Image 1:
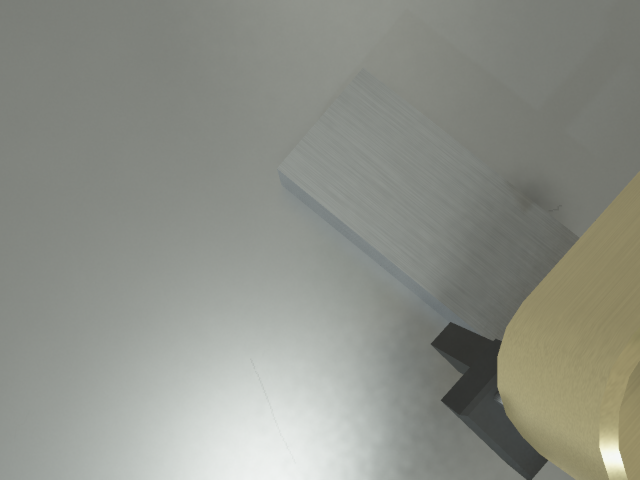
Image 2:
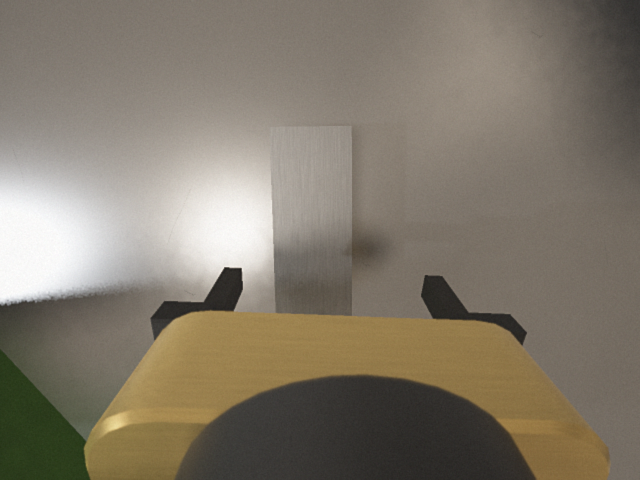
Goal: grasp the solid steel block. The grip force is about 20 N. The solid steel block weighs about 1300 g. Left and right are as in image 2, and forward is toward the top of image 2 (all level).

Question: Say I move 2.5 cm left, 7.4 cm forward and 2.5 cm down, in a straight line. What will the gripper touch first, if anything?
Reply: Nothing
